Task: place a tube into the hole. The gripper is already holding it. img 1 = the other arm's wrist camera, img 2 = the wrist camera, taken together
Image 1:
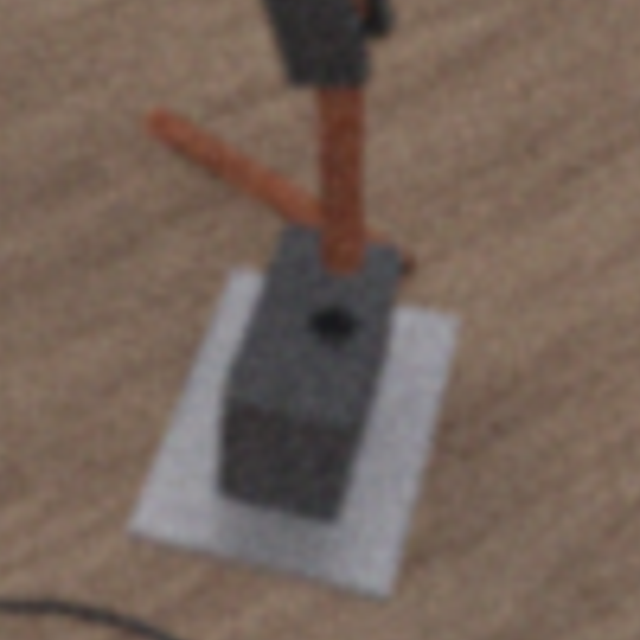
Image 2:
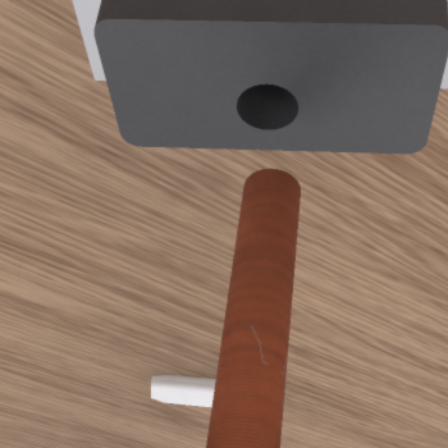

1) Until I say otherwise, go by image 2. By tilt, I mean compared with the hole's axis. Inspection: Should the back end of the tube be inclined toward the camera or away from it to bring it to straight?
The back end should be inclined 6° away from the camera.

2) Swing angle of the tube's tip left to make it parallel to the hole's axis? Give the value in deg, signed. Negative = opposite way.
2
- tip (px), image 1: [343, 259]
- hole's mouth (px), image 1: [332, 324]
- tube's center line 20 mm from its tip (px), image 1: [342, 185]
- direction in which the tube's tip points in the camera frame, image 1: [0.13, 0.75, 0.65]
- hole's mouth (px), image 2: [267, 107]
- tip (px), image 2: [272, 189]
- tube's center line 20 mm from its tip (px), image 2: [261, 287]
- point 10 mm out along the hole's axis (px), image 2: [264, 151]
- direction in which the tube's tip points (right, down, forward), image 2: [0.09, -0.81, 0.58]
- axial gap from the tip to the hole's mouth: 17.7 mm
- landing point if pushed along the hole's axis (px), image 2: [277, 109]
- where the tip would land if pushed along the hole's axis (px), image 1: [336, 319]

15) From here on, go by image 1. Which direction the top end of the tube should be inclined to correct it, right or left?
It should be inclined to the right.

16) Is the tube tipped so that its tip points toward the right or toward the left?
Its tip points toward the right.

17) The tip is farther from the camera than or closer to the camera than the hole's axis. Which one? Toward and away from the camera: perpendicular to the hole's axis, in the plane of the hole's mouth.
farther
